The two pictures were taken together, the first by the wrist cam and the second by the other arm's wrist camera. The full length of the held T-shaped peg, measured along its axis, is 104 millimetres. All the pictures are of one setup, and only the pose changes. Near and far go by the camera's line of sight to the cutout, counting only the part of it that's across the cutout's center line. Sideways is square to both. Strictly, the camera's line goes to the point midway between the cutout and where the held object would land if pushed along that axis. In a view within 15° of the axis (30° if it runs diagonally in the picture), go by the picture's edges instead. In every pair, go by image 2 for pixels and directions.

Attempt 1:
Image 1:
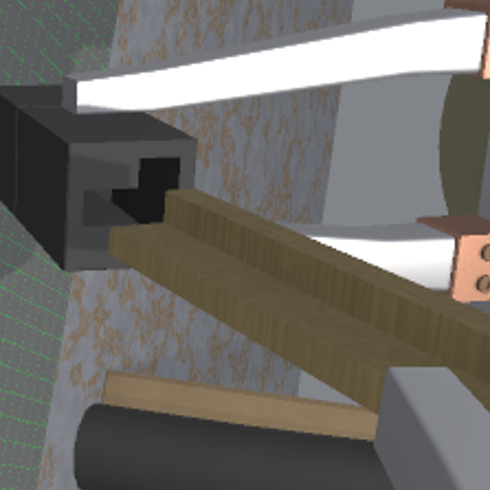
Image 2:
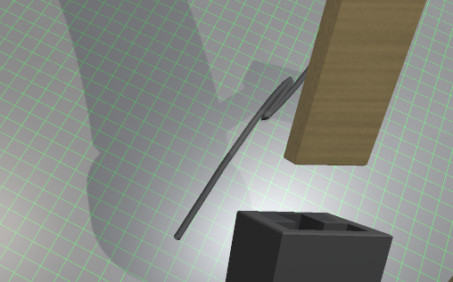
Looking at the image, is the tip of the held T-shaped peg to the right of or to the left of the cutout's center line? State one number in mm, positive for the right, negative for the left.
-2
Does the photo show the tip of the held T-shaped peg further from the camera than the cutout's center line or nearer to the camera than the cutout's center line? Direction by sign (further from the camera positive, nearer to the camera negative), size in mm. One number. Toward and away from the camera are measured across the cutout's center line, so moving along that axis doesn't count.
+1
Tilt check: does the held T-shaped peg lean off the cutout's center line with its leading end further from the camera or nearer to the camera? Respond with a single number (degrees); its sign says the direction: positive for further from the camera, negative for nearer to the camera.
+9.1

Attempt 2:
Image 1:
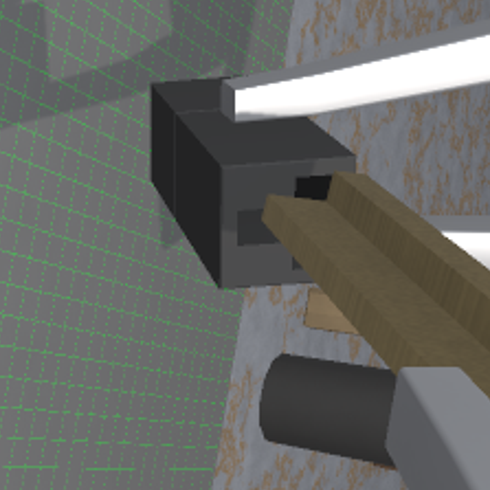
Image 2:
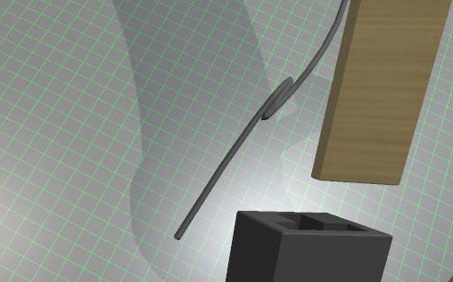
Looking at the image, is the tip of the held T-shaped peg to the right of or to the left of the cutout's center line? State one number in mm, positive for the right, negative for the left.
+6
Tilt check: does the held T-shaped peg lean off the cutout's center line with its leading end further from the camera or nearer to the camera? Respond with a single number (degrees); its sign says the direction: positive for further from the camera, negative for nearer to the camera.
-1.0

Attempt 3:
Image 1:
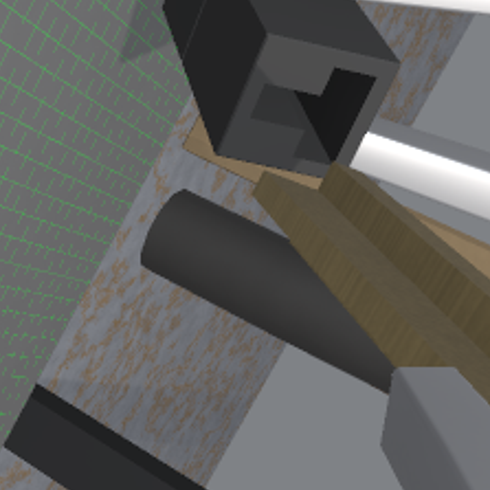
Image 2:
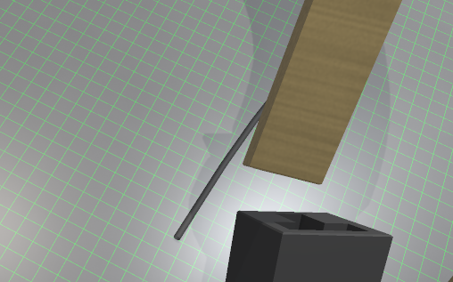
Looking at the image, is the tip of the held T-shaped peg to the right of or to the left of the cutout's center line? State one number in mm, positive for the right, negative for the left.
-10
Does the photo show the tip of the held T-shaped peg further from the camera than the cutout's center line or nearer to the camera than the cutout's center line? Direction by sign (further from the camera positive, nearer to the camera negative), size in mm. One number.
-6
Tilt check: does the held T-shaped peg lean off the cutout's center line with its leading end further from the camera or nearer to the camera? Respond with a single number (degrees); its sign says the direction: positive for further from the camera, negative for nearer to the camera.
-6.5

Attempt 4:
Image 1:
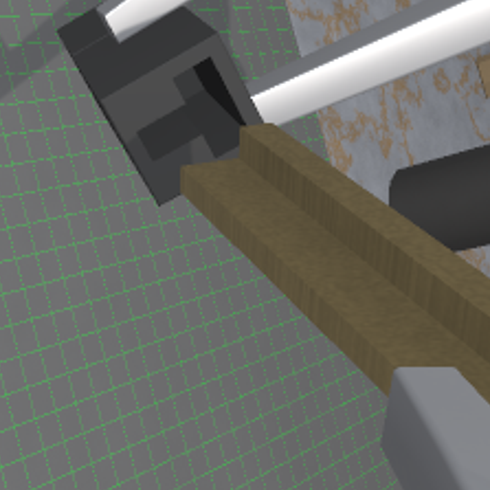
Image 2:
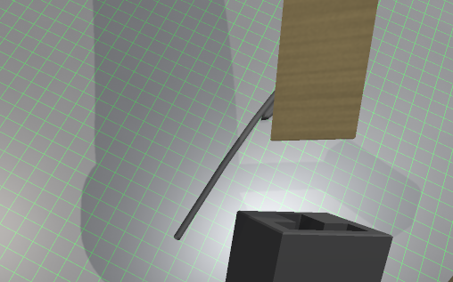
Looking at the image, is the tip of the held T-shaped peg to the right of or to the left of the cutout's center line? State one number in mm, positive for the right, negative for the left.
-4
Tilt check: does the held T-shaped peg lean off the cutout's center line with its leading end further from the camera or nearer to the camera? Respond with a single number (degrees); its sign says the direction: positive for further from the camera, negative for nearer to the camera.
+9.5

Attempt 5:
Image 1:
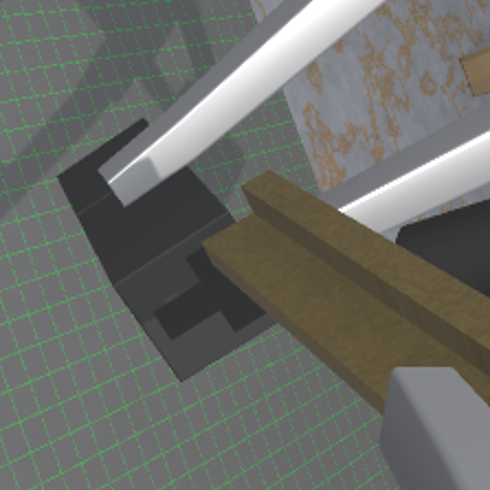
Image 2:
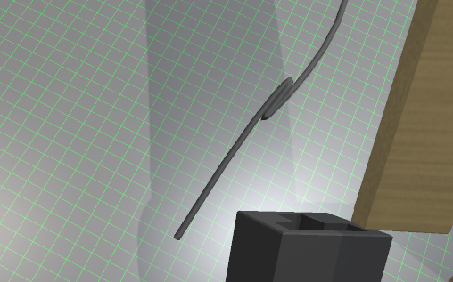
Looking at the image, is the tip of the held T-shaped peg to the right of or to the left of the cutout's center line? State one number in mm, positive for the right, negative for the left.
+16
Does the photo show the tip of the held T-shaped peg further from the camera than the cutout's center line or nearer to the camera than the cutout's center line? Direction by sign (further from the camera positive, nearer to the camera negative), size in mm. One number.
-6
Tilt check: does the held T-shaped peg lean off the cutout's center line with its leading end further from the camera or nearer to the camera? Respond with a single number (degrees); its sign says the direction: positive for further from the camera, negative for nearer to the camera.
+3.9
